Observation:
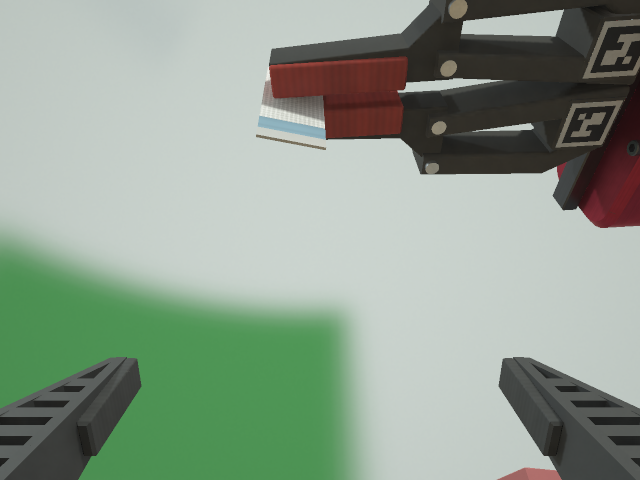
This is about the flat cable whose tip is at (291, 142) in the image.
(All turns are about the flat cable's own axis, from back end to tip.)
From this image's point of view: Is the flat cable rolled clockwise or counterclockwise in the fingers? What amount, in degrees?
Clockwise, 16°
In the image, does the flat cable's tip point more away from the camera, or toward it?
Toward
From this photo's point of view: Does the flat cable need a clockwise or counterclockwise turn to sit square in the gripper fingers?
Counterclockwise
